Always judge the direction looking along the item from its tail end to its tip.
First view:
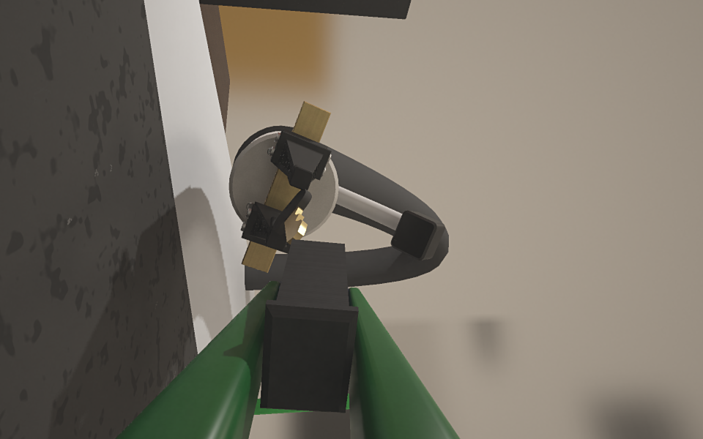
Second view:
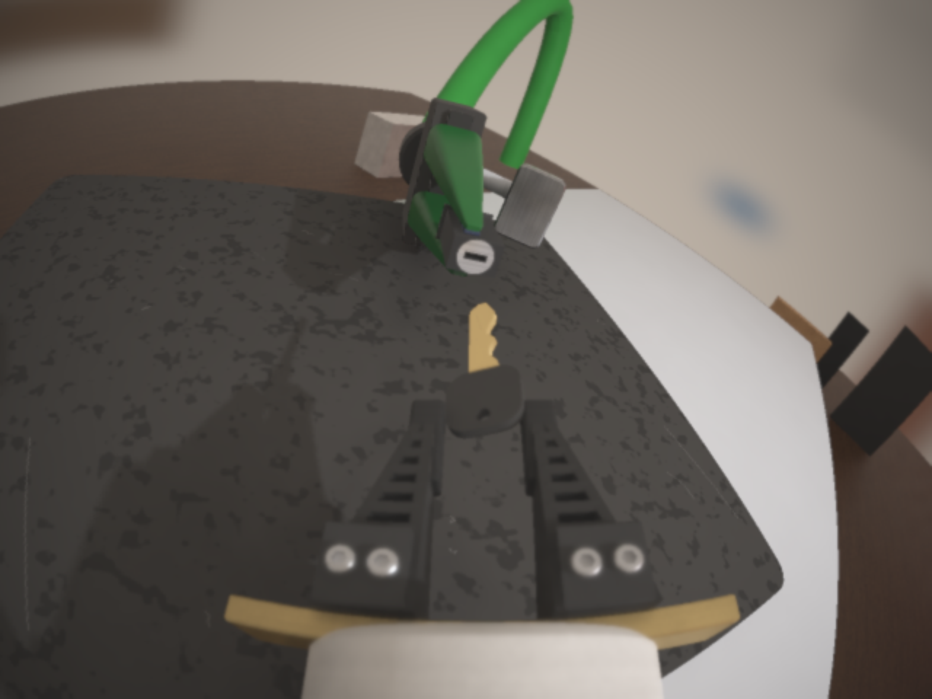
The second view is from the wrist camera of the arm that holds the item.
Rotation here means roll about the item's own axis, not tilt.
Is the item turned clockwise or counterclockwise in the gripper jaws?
Counterclockwise
